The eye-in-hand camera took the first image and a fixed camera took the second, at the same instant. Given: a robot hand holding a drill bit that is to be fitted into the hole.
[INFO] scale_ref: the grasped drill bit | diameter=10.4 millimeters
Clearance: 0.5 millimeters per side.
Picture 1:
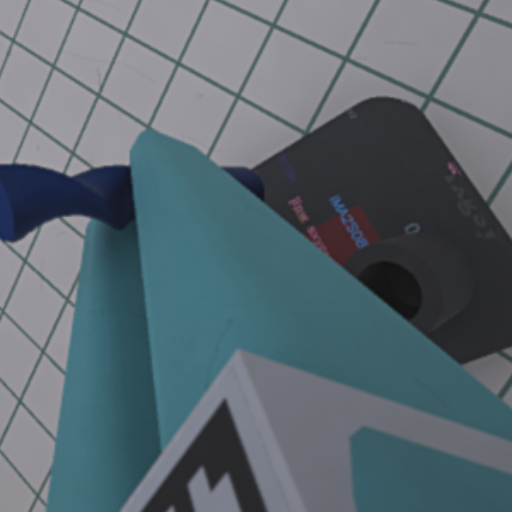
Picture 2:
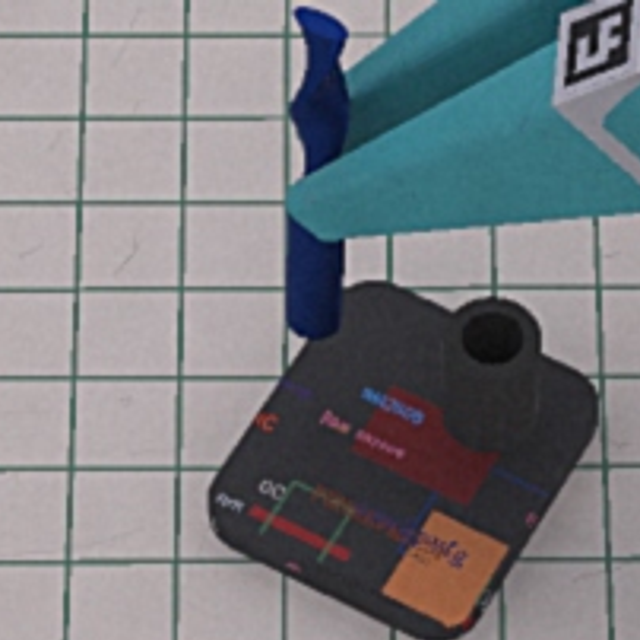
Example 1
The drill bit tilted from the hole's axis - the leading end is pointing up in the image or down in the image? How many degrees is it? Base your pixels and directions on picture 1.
0.5° down
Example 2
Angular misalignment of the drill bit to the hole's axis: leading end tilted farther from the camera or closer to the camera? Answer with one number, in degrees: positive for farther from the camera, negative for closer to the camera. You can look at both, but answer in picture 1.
3.5
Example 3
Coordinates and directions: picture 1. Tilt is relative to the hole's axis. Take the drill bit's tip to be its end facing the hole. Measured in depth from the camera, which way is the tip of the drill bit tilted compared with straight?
Away from the camera
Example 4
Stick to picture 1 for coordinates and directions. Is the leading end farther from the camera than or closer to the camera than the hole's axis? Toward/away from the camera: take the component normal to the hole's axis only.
Farther
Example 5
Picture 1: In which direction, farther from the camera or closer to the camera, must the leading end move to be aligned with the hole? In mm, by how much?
20 mm closer
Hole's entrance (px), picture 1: (388, 292)
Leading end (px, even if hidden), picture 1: (242, 191)
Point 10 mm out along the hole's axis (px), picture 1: (370, 301)
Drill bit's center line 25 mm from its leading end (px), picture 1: (186, 194)
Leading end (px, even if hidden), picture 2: (314, 320)
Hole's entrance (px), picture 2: (492, 338)
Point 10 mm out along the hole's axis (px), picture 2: (493, 306)
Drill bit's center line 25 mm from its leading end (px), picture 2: (316, 231)
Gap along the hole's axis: 3 mm
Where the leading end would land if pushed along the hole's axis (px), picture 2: (314, 329)
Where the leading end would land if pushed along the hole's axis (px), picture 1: (248, 190)
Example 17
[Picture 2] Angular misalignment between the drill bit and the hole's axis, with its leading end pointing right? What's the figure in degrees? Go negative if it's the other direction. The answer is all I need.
-2.0
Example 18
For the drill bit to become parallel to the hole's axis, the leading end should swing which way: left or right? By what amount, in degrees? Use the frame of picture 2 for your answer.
2.0° right
